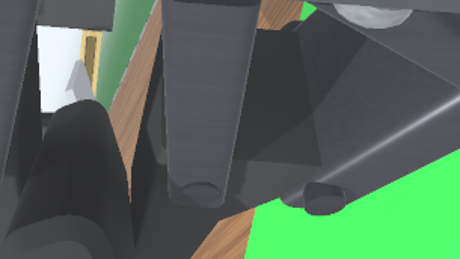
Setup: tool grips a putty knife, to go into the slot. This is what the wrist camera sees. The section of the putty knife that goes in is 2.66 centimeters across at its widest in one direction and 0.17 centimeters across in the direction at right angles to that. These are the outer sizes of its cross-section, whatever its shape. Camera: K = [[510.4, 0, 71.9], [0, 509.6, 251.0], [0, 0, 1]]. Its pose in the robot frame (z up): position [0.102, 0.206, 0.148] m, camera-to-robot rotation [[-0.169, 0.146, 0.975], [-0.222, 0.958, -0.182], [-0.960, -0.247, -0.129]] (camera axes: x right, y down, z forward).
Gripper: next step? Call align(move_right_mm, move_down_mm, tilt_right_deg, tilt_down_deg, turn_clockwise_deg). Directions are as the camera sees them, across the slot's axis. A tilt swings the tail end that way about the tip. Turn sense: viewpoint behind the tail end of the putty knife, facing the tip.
align(-2.4, -2.9, 1, -1, 24)
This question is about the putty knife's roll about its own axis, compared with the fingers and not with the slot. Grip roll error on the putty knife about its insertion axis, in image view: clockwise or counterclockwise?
counterclockwise
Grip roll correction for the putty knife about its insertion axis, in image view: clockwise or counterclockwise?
clockwise
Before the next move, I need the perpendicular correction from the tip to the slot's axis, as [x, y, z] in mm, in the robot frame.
[-1.2, -1.8, 3.2]
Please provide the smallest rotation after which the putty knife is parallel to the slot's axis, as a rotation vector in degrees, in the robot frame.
[0, 0, 1]
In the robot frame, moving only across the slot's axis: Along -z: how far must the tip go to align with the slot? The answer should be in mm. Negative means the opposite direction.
-3
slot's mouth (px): (87, 83)
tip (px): (94, 100)
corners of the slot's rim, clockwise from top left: (86, 35), (96, 36), (87, 127), (78, 127)
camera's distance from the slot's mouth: 17.1 cm
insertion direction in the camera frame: [0.04, -0.46, 0.89]
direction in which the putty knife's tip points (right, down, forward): [0.06, -0.48, 0.88]
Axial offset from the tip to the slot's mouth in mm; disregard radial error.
Hard to tell when looking along the axis: roughly 0 to 15 mm. A look from the side would help.
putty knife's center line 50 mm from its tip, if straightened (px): (93, 145)
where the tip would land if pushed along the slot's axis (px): (94, 93)
